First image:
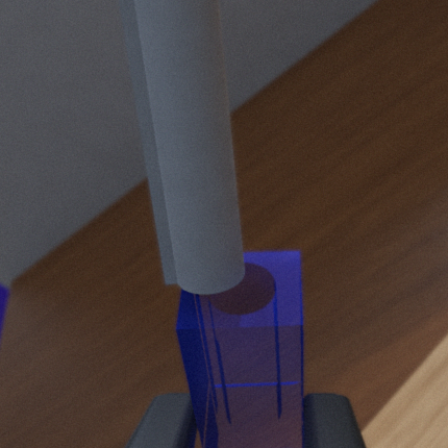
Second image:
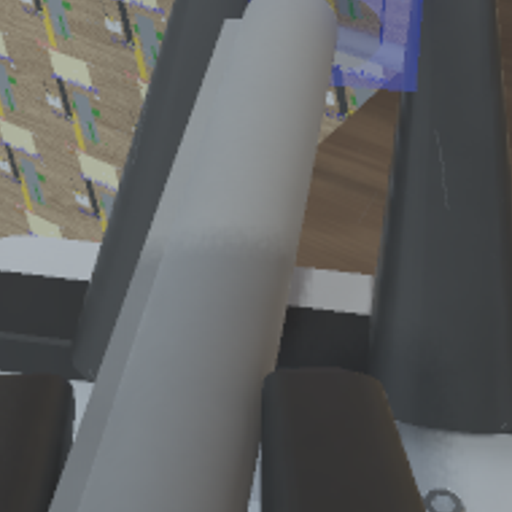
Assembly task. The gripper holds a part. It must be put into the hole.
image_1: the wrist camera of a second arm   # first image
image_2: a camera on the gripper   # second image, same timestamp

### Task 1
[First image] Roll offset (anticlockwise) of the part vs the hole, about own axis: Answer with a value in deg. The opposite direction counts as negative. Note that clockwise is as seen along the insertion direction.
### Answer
6
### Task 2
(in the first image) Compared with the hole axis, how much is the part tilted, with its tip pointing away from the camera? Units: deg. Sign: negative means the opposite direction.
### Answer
-15
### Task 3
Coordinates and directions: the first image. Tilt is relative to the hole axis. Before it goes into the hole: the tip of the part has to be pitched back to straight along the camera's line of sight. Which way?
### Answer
Away from the lens
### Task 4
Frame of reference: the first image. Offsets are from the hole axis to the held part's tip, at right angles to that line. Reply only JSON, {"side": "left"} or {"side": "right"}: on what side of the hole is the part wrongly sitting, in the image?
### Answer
{"side": "left"}
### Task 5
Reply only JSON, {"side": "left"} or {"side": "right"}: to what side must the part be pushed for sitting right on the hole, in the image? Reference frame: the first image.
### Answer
{"side": "right"}
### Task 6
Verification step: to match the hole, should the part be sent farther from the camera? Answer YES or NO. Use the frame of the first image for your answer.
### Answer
NO
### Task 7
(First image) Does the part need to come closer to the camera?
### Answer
Yes.
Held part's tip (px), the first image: [211, 275]
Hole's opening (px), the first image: [241, 287]
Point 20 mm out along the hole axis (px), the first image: [229, 164]
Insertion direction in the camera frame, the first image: [-0.01, 0.75, 0.66]
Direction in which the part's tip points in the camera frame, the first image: [0.03, 0.89, 0.45]
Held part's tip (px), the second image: [290, 29]
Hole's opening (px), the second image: [333, 32]
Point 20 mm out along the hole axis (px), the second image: [318, 190]
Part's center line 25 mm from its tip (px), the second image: [254, 164]
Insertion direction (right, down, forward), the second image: [0.10, -0.53, 0.84]
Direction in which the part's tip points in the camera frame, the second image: [0.12, -0.29, 0.95]
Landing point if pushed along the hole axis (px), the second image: [291, 19]
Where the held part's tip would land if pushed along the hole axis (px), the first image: [212, 282]
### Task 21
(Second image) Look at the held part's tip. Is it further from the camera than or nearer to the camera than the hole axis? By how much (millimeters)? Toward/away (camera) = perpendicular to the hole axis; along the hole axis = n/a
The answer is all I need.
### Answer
1 mm nearer
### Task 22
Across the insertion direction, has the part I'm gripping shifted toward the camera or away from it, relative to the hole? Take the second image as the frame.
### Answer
It has shifted toward the camera.
